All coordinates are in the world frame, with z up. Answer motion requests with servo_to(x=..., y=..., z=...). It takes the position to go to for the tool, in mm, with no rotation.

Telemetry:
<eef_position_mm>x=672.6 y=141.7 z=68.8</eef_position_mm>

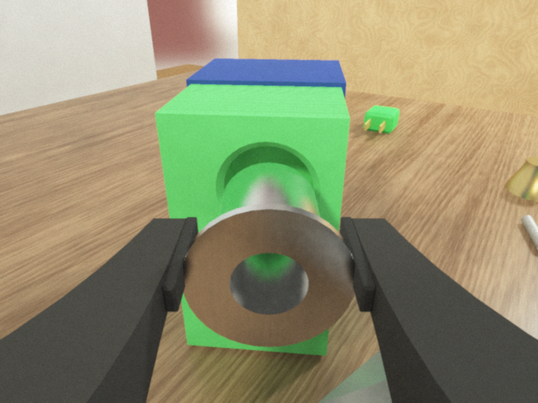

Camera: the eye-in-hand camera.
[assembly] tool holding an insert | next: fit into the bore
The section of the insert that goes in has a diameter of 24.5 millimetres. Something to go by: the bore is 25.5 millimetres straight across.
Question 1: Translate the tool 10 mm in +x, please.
servo_to(x=682.6, y=141.7, z=68.8)
